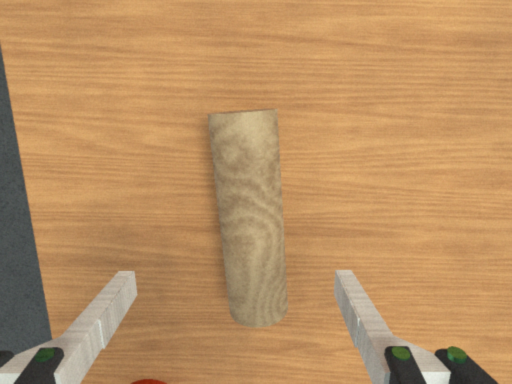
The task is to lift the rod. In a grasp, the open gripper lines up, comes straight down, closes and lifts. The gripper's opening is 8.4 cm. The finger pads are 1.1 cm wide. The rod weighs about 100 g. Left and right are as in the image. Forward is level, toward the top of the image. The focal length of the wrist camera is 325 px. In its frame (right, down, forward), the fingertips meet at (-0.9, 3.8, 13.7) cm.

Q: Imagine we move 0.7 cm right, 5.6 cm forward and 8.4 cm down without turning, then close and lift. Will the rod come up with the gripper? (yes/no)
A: yes

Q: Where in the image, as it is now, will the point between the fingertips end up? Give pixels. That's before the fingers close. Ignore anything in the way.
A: (253, 129)

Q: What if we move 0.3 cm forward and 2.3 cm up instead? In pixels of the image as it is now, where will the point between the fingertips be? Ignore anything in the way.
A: (230, 310)

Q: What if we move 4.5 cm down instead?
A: (240, 238)

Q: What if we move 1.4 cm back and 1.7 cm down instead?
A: (237, 289)

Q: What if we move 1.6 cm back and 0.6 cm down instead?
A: (236, 305)
